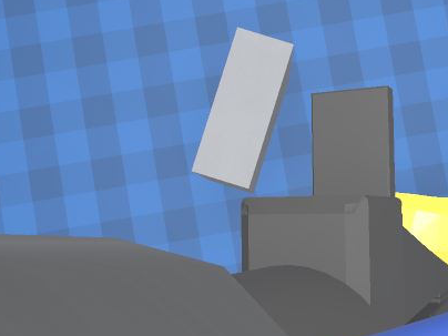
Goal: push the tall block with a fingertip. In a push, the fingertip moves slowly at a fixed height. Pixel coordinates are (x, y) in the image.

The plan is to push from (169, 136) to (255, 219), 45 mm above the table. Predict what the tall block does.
It slides, and turns counterclockwise by about 35° (seen from above).
